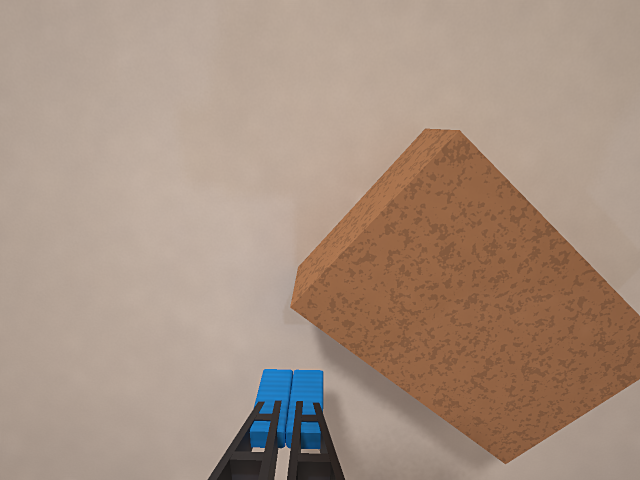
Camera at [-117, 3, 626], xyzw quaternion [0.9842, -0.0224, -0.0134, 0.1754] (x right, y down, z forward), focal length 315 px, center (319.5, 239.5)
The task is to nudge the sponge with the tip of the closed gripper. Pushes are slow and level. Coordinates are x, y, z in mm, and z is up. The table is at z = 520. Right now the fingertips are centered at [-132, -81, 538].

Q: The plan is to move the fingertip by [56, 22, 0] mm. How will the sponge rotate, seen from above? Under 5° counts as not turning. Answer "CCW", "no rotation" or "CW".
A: no rotation

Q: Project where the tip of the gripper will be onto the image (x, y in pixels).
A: [460, 320]
